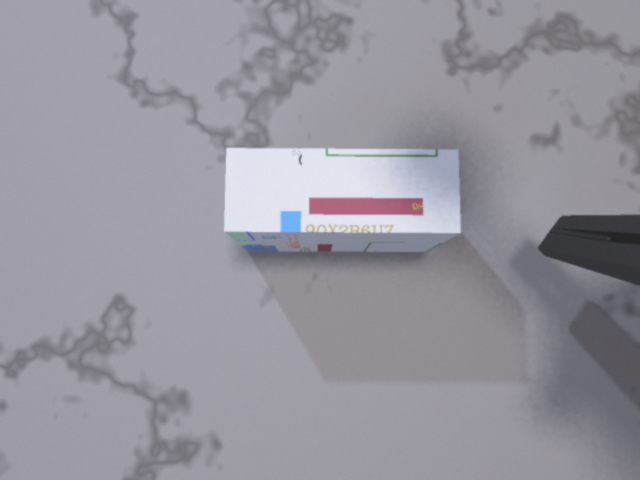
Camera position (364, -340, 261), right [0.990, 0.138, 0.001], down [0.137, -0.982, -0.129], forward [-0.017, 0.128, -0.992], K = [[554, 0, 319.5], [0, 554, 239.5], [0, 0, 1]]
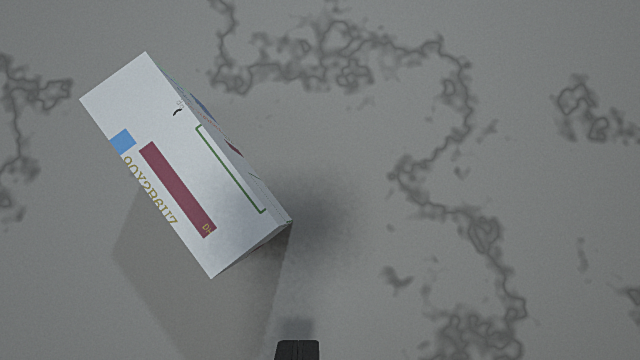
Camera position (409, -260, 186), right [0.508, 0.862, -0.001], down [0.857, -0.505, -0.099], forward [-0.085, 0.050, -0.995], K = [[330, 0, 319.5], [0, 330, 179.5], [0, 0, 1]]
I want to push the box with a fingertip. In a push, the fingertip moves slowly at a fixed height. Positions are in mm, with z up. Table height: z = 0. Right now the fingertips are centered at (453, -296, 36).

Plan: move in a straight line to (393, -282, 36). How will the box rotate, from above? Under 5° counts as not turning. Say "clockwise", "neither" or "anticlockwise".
anticlockwise
